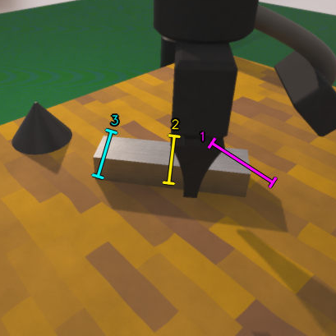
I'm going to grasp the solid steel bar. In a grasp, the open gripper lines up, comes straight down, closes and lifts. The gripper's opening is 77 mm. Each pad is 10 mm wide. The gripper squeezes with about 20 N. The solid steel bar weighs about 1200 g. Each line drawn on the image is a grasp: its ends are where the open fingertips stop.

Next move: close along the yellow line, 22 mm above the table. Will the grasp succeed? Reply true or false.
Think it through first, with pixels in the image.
Open fingertips: [168, 183] and [174, 136]
Way in: clear.
The fingers overlap it by 6 mm from their tips.
Width at the pads: 37 mm
Once gripped, the pads press on it head-on.
Weight: about 1200 g
Center of mass: [170, 164], 1 mm horizontally from the middle of where it's gripped
The pads can hold that.
Answer: true
